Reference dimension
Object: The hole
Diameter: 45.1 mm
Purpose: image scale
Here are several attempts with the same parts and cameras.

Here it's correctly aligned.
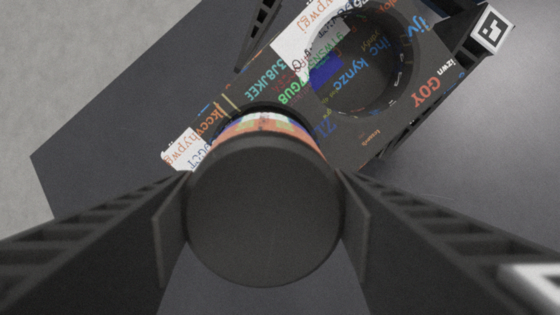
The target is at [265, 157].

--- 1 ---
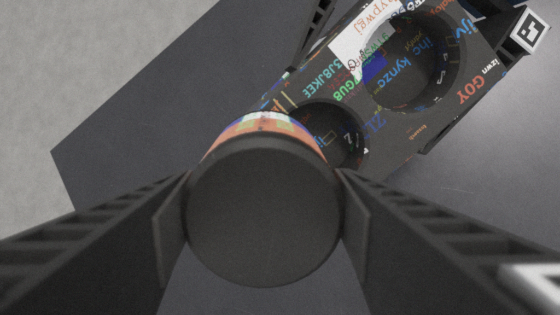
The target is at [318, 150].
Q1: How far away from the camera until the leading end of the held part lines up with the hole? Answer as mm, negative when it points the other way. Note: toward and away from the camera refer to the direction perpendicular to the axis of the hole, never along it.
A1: 7
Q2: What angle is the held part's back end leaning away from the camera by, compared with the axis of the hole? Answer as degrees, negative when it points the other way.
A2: -0.2

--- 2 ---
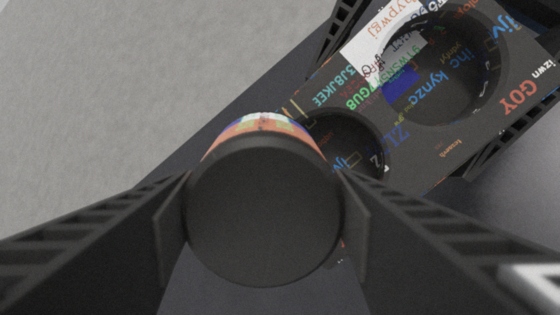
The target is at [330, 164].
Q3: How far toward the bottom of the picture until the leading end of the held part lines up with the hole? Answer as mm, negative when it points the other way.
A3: 1
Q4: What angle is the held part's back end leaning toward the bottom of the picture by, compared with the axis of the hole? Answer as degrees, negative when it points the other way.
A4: 10.3

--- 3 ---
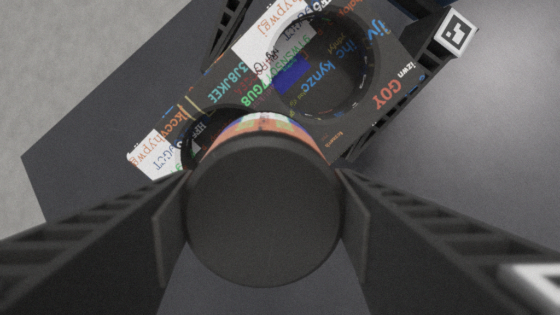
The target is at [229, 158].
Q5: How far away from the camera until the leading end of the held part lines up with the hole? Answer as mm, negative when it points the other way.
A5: 5
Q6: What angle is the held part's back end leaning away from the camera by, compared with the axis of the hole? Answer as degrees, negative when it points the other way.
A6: 0.0

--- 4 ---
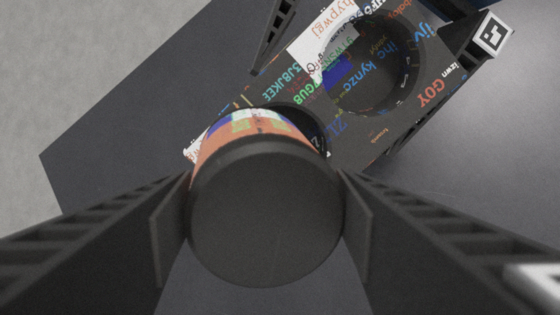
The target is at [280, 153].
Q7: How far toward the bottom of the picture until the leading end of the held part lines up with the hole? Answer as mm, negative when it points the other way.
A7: 3
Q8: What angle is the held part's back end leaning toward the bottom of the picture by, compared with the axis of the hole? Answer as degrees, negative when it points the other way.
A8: 3.5

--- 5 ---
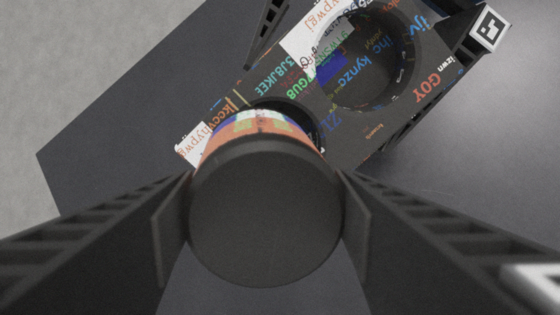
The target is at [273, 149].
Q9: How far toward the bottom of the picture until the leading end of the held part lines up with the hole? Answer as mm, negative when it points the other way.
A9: 0
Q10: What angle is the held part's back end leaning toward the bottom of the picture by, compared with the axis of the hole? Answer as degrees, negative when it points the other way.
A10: 2.7

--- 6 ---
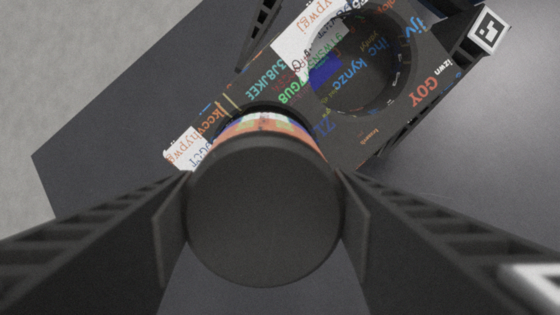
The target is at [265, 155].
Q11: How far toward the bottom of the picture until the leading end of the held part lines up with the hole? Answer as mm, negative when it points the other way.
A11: 0
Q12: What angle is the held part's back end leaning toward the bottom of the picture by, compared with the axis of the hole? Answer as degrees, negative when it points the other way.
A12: 0.0
